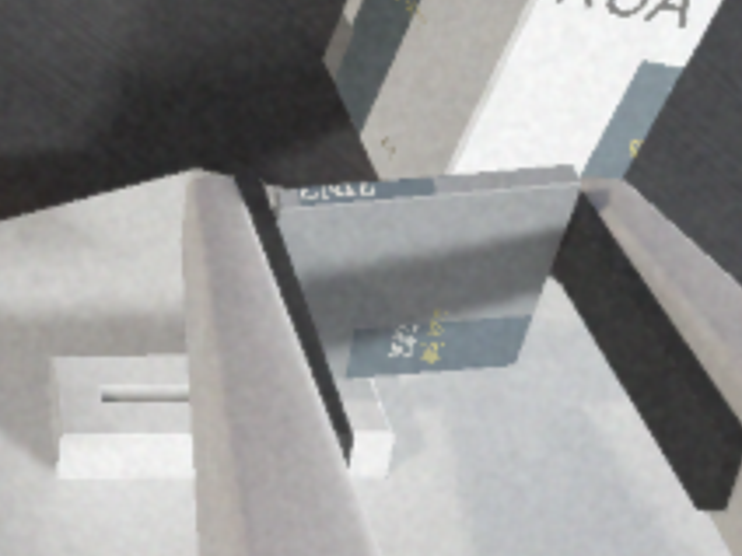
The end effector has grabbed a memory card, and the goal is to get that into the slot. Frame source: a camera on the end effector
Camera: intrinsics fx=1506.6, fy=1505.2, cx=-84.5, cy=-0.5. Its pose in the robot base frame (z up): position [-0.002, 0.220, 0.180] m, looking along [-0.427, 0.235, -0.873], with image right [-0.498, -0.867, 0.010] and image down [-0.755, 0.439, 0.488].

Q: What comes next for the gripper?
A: Swing the memory card's tail end 22° to the far side, pivoting on its leading end. Shift the memory card 16 mm left and 2 mm to the far side. Then push it straight in.
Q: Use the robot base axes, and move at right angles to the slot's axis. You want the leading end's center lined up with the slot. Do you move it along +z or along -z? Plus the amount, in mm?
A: -z, 7 mm
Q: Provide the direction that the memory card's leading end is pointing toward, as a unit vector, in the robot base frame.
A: [-0.87, 0.35, -0.34]
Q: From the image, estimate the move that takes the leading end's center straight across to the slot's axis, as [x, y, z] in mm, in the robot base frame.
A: [7.0, 12.2, -7.4]
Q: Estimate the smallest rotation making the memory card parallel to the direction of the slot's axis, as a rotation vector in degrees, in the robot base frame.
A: [10, 17, -8]
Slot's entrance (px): (216, 392)
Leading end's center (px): (385, 366)
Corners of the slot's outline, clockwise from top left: (98, 384), (329, 383), (336, 400), (101, 402)
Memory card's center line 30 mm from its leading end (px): (423, 199)
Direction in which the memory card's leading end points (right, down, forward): [0.13, 0.64, 0.75]
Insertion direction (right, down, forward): [0.00, 0.87, 0.49]
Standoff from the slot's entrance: 10 mm
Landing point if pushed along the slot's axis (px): (369, 444)
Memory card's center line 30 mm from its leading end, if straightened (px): (437, 109)
